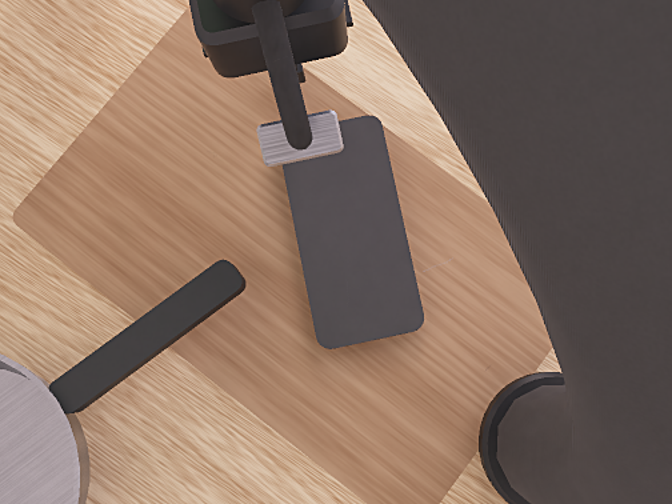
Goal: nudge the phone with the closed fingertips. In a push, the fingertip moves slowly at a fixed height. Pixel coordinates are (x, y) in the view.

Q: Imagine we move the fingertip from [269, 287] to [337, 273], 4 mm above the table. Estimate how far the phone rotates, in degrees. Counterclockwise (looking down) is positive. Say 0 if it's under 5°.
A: 17
